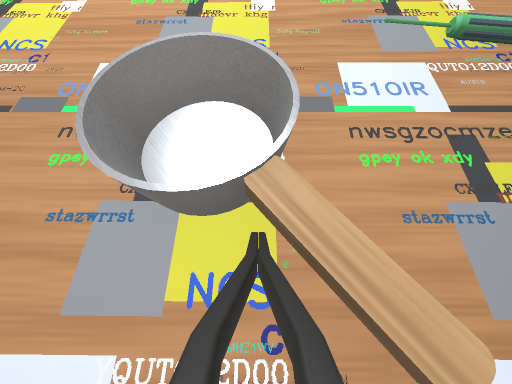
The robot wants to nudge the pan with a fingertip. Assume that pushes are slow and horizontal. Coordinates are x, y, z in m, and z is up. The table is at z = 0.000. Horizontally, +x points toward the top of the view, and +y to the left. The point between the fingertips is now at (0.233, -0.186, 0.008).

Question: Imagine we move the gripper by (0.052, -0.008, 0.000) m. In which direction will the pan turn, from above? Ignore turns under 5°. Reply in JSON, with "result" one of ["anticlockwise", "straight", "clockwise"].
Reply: {"result": "anticlockwise"}

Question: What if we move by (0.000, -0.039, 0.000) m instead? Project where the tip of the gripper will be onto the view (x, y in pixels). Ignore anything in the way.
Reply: (324, 241)

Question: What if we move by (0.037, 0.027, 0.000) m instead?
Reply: (217, 186)

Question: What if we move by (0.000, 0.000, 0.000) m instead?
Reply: (258, 242)
